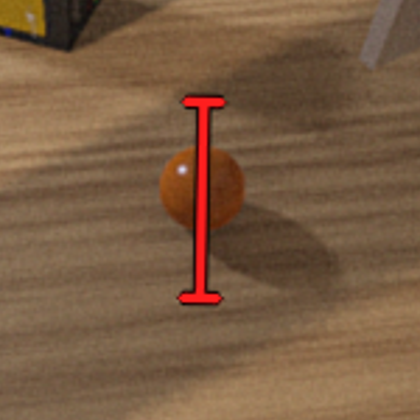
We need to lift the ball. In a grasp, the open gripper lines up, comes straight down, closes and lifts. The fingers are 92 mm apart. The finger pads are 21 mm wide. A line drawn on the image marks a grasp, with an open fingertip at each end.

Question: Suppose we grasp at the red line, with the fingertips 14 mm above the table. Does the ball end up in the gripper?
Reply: Yes
